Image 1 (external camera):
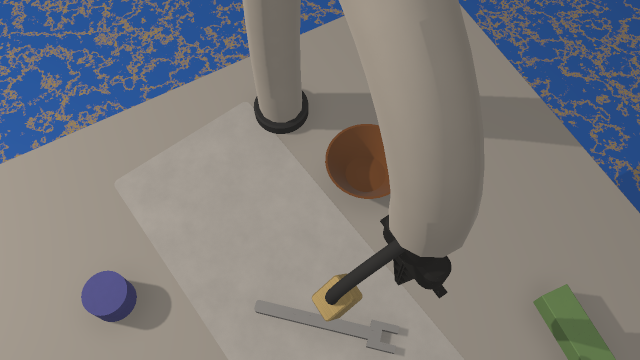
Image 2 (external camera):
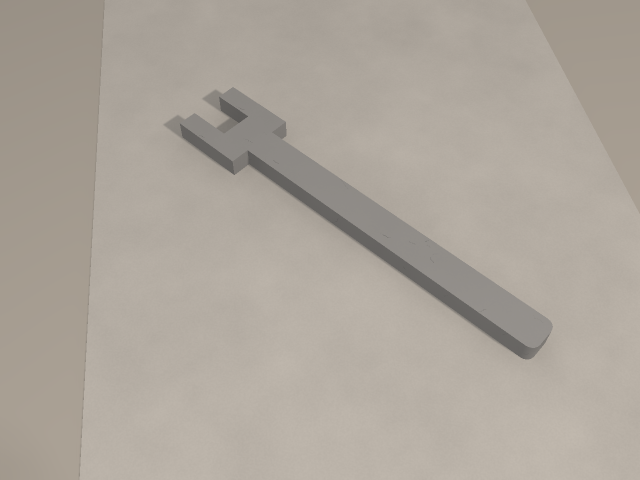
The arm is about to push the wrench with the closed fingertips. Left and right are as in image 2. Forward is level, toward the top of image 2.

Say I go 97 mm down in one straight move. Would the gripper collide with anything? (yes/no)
no
